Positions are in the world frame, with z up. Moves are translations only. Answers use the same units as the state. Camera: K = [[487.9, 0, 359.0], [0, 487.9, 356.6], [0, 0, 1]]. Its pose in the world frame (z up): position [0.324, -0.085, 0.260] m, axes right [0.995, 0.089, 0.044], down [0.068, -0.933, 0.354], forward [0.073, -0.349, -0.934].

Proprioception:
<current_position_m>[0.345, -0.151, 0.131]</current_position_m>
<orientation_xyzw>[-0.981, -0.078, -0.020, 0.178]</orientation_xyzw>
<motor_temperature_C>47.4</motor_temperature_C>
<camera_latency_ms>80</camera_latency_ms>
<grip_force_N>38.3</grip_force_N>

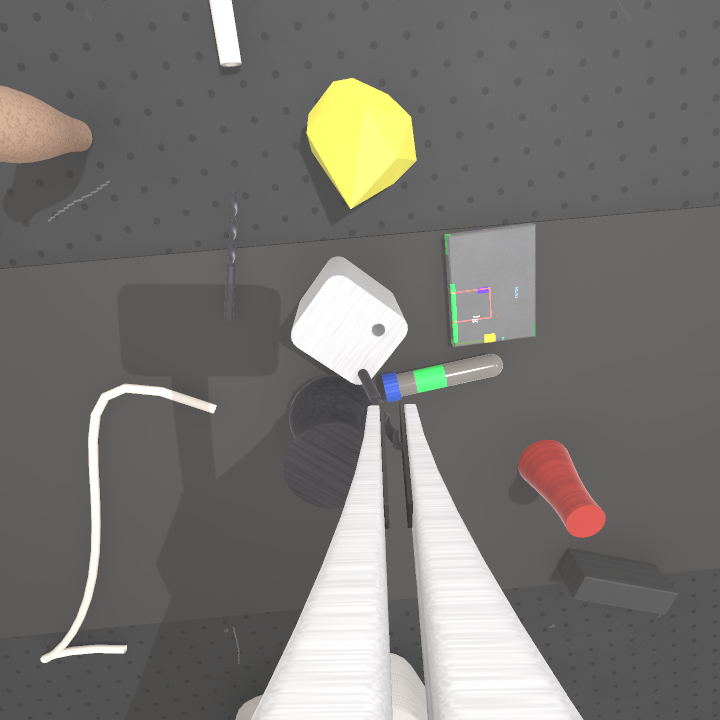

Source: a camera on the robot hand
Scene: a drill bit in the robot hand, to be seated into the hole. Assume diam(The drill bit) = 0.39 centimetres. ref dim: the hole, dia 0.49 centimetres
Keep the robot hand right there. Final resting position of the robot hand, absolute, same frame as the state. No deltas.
[0.345, -0.151, 0.131]
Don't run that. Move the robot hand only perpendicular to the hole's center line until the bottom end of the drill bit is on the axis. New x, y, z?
[0.349, -0.134, 0.131]
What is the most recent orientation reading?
[-0.981, -0.078, -0.020, 0.178]
